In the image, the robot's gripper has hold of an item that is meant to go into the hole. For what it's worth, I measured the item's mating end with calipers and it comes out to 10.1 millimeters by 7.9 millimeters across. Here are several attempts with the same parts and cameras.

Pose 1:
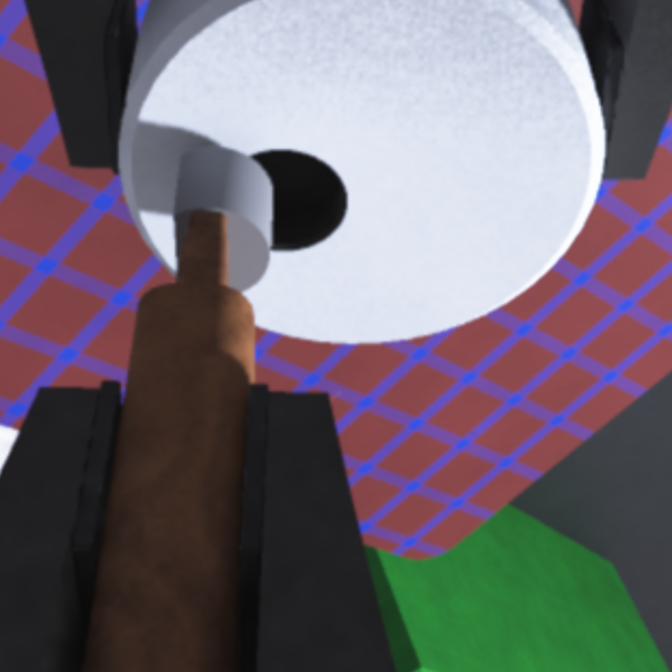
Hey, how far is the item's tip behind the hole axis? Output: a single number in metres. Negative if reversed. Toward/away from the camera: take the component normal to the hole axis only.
-0.0020

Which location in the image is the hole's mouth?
(282, 202)

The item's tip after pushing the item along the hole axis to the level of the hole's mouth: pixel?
(216, 180)

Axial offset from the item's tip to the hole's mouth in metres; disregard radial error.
0.0013 m

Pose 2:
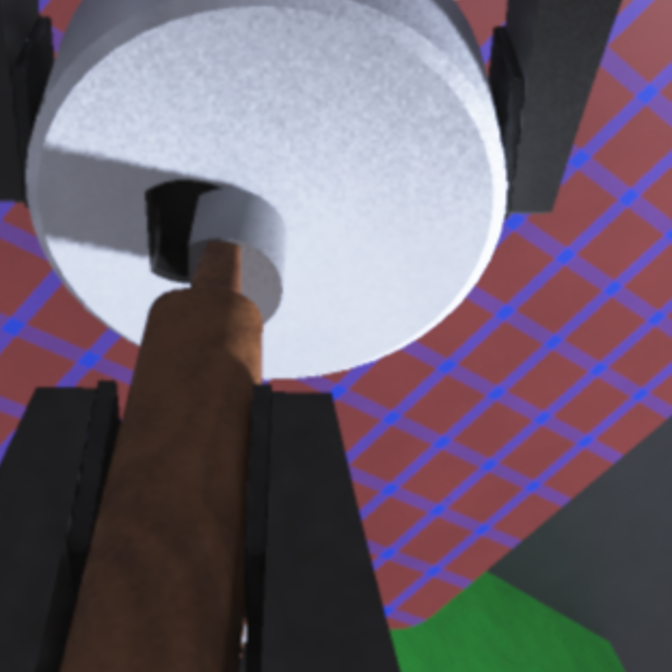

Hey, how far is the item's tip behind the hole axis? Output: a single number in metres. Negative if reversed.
-0.0009

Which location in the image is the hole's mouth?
(189, 233)

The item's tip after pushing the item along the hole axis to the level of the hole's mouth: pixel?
(232, 230)

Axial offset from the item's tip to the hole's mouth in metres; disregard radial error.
0.0006 m

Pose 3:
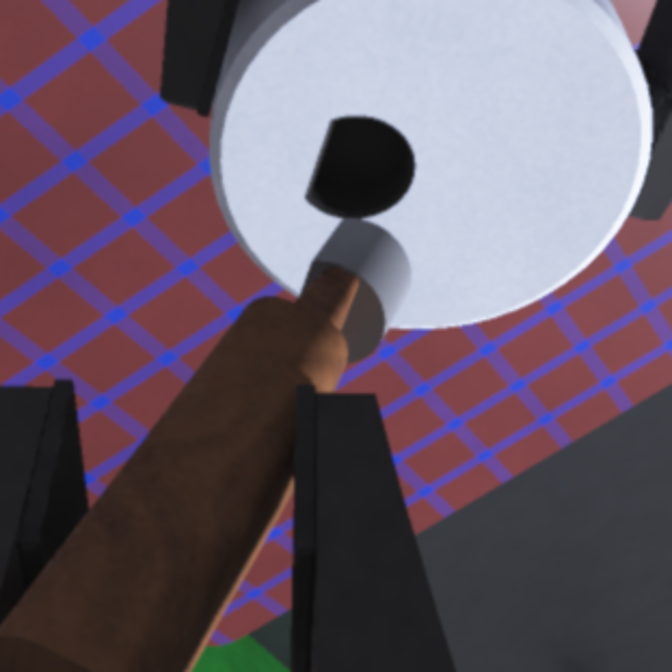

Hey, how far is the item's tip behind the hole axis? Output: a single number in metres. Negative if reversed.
0.0017

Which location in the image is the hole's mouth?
(354, 168)

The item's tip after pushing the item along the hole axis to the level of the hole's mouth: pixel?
(354, 183)

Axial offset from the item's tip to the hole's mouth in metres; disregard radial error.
0.0137 m

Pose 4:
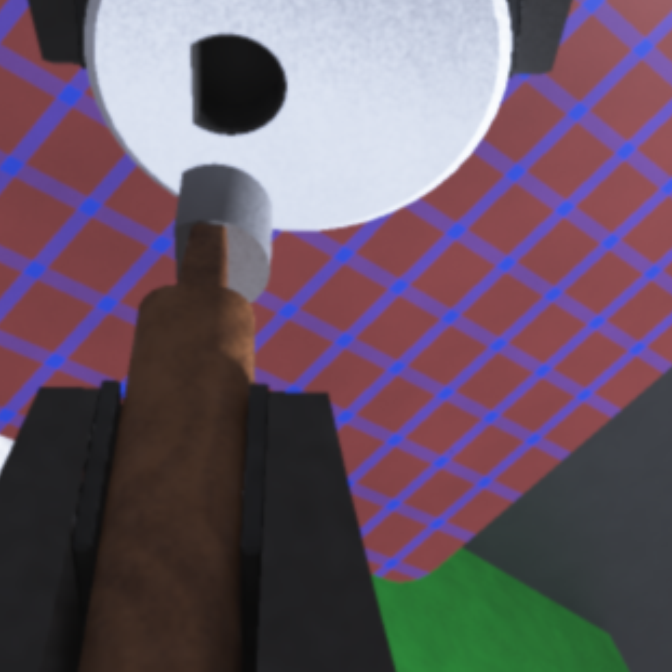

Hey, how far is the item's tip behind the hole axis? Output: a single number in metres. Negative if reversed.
0.0000

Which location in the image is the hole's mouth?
(228, 86)

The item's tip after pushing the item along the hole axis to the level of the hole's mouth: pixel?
(228, 86)

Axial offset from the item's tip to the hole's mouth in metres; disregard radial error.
0.0213 m

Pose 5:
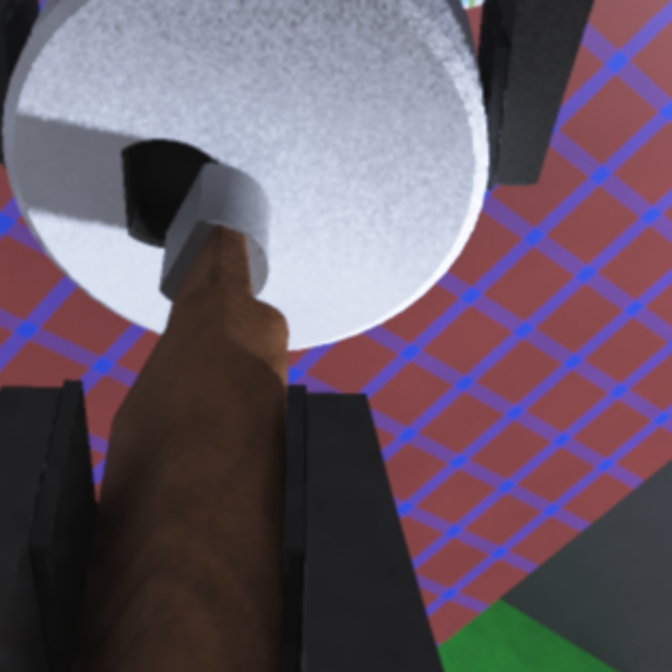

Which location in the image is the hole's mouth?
(166, 195)

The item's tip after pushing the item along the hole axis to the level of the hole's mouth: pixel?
(216, 201)

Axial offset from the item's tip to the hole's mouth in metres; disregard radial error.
0.0011 m

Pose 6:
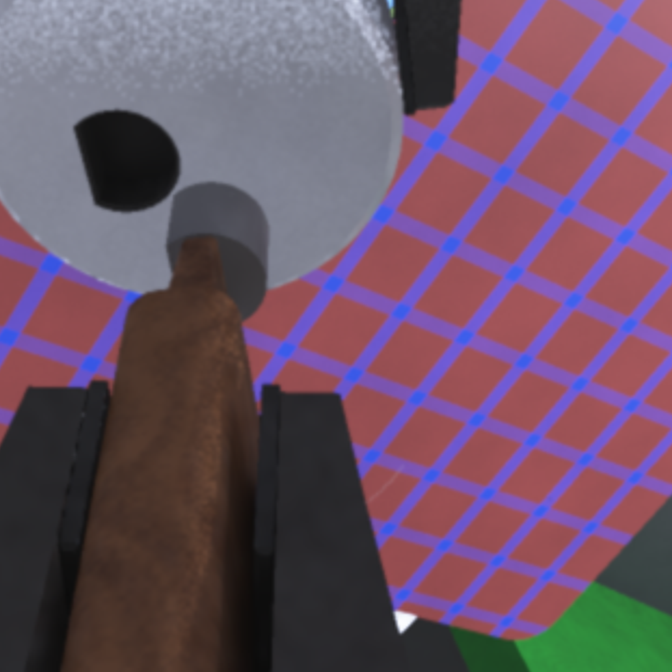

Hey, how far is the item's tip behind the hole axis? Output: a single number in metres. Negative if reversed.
-0.0041

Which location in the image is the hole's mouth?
(121, 162)

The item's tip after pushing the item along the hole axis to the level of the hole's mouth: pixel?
(223, 146)

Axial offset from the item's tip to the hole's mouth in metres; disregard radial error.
0.0144 m

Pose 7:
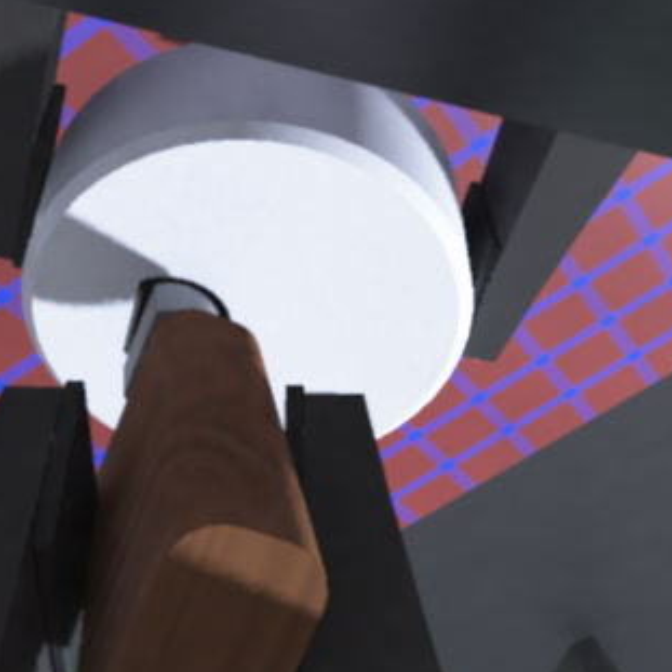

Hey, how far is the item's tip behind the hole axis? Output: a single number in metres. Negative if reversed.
-0.0018

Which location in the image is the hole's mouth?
(170, 324)

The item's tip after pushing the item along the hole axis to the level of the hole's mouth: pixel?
(171, 311)

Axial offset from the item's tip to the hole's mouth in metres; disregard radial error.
0.0033 m

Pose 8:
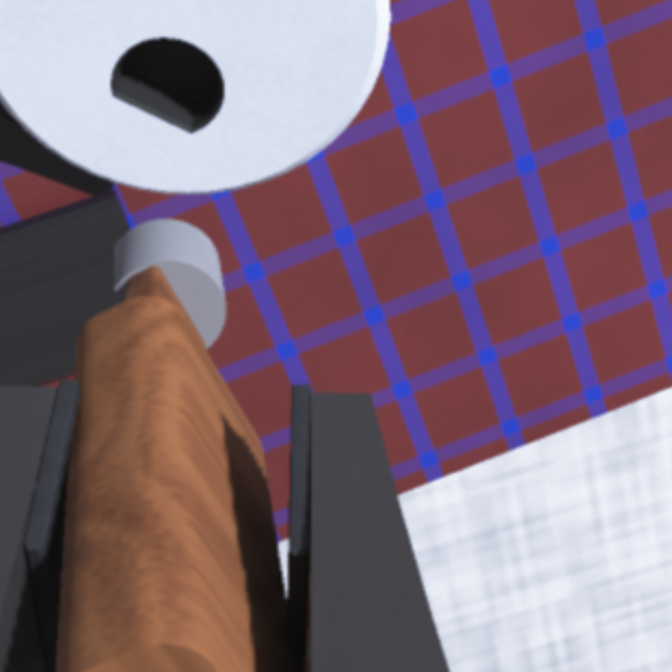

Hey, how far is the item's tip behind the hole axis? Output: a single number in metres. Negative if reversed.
0.0037

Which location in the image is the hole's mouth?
(167, 88)

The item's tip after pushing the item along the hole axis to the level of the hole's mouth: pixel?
(185, 122)

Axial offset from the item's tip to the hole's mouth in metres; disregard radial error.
0.0247 m
